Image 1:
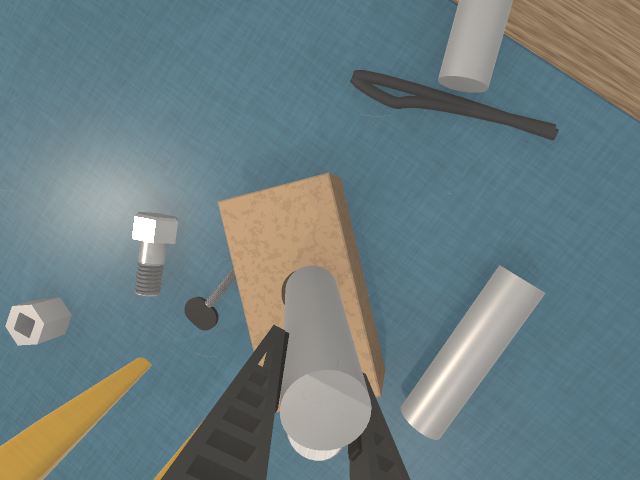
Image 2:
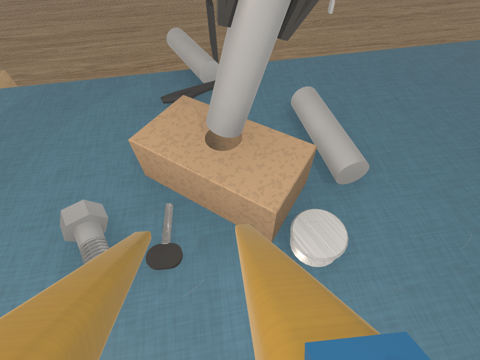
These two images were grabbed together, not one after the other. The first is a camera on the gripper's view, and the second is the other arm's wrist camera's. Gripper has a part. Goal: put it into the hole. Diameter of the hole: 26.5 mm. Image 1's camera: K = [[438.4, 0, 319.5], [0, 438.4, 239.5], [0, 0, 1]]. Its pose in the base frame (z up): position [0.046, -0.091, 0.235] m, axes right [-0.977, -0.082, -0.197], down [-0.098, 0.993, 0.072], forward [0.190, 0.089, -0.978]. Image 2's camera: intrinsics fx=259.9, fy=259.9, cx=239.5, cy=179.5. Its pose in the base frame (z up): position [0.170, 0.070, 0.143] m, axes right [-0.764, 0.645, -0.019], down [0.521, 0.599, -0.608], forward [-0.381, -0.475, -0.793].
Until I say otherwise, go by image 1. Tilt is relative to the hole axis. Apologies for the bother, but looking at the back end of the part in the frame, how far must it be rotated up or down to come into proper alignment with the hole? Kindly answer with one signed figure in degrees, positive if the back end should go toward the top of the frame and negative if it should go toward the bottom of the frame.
+10°

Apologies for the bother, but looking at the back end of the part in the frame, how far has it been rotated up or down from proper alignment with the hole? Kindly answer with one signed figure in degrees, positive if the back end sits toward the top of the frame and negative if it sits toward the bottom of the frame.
-10°

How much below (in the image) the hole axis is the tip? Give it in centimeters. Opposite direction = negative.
-0.32

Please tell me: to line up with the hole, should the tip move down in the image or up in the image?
Down
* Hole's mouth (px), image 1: (305, 294)
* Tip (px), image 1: (311, 290)
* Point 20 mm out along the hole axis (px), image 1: (296, 302)
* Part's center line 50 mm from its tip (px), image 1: (316, 335)
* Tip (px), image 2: (224, 125)
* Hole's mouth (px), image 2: (223, 137)
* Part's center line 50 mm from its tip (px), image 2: (245, 55)
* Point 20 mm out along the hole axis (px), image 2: (221, 114)
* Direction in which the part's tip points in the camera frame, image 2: [-0.28, 0.63, 0.72]
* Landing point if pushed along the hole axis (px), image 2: (225, 132)
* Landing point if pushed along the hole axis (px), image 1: (314, 288)
